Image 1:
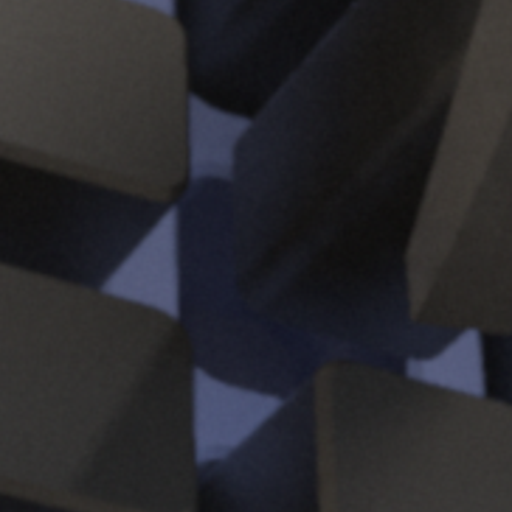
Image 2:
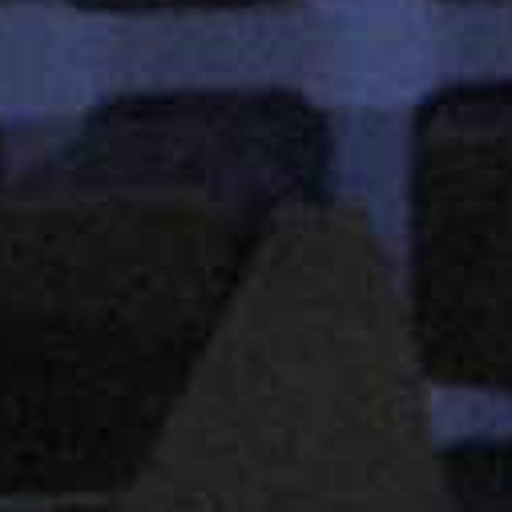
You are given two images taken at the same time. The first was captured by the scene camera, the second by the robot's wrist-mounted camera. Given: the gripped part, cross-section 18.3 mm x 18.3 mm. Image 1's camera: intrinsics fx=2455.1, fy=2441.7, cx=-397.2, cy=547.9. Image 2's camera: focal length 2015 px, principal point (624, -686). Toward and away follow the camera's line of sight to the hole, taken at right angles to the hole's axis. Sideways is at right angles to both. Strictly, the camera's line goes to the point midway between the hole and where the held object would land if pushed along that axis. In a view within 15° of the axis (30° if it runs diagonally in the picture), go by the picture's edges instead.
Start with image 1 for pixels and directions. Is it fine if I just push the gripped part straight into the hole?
Yes. It's lined up and straight, so guide it straight in.
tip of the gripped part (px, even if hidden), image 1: (332, 250)
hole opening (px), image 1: (297, 292)
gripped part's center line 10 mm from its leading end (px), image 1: (405, 177)
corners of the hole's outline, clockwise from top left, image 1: (179, 158), (403, 223), (418, 430), (183, 366)
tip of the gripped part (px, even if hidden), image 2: (184, 238)
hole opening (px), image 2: (203, 225)
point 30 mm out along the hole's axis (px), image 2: (124, 311)
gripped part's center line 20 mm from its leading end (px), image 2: (130, 296)
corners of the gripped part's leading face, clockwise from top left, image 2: (83, 131), (290, 124), (288, 348), (76, 357)
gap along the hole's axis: 5.3 mm
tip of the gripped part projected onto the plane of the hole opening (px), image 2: (196, 226)
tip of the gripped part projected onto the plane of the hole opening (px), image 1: (297, 286)
